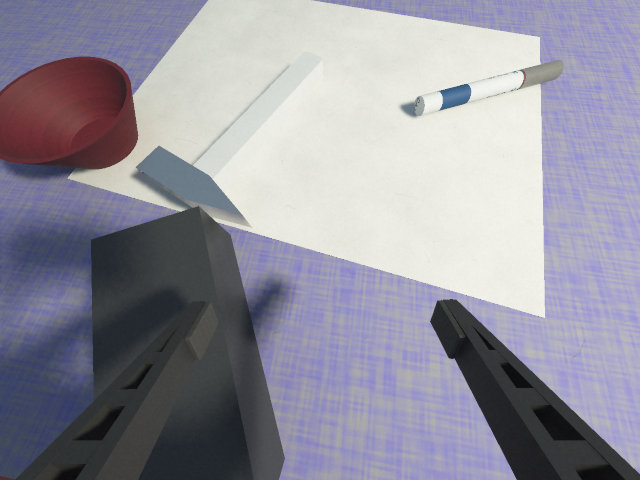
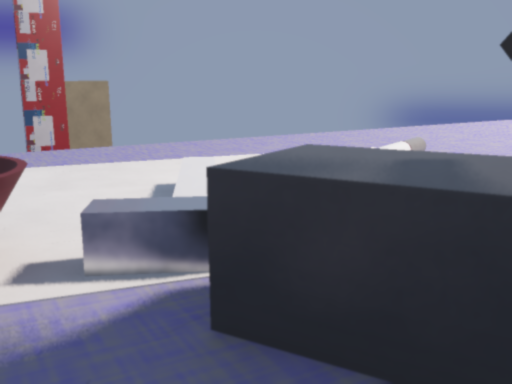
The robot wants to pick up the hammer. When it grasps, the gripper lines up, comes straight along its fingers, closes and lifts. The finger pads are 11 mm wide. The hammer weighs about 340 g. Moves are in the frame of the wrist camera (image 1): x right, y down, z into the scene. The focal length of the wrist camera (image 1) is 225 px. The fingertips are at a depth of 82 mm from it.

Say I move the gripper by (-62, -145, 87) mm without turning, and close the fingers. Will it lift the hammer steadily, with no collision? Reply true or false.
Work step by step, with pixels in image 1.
Open fingertips: (186, 81) and (291, 79)
Their height above the table: 41 mm
Way in: clear.
Between the pads: nothing. They close 26 mm to the side of it.
Answer: false

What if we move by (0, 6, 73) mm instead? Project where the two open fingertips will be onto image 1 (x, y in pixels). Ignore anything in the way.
(264, 286) and (379, 285)

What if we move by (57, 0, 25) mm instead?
(360, 295) and (527, 293)
